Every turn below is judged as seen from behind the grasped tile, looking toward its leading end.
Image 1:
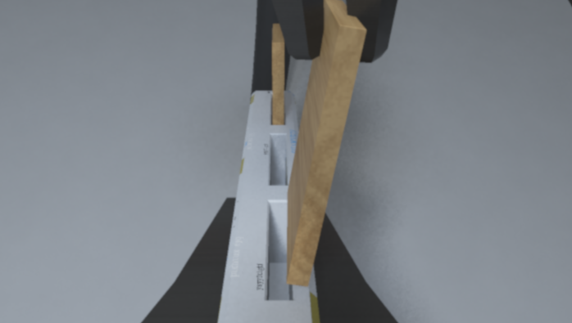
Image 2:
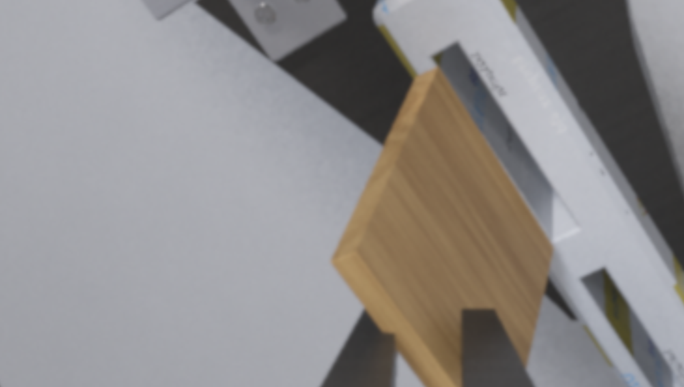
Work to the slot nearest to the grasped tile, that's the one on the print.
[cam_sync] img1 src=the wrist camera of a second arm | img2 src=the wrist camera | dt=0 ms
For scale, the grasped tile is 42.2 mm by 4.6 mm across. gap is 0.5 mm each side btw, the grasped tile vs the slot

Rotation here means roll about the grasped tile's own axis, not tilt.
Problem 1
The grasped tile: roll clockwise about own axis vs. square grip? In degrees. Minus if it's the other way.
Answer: -32.1
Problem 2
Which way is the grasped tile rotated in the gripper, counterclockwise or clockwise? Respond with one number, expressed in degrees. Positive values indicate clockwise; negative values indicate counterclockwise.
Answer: -32.1
